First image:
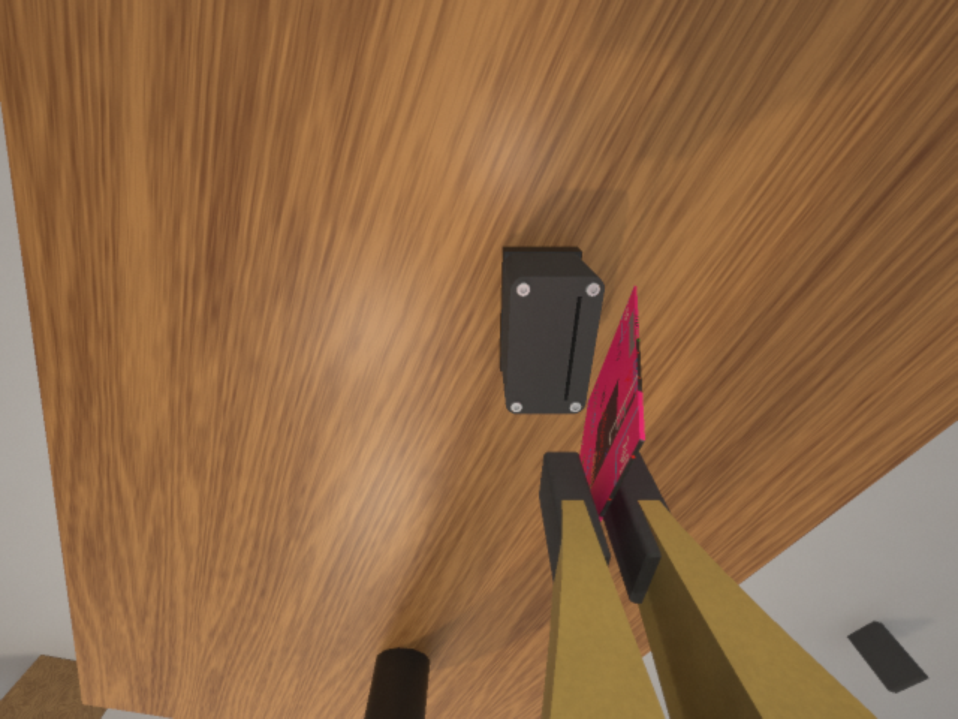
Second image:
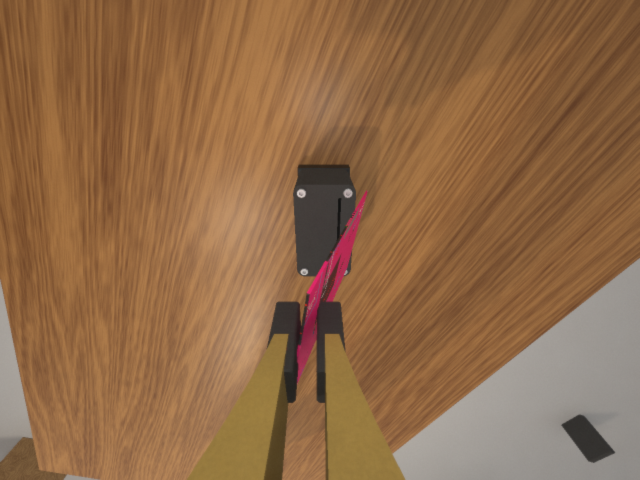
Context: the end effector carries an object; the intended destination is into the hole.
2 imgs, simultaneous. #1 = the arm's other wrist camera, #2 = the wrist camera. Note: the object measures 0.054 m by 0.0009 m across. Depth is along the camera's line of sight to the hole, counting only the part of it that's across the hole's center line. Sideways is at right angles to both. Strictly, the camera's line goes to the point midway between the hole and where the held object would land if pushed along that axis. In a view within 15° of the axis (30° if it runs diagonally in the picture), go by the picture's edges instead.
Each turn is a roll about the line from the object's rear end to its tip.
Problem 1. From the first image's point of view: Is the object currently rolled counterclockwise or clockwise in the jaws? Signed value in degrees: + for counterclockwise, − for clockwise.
-9

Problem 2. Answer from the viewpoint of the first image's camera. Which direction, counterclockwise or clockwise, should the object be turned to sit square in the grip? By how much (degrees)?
counterclockwise, 9 degrees
